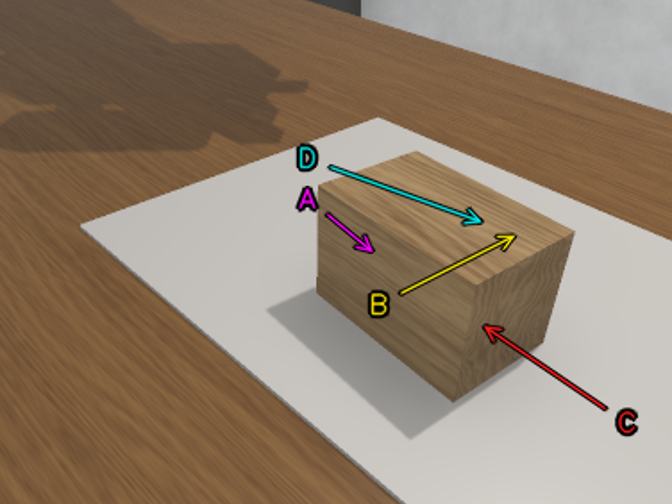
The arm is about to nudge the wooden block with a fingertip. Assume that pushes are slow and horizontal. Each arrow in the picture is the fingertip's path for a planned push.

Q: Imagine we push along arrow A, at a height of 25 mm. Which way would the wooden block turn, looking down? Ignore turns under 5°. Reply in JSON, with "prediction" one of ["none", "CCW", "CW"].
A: {"prediction": "CCW"}
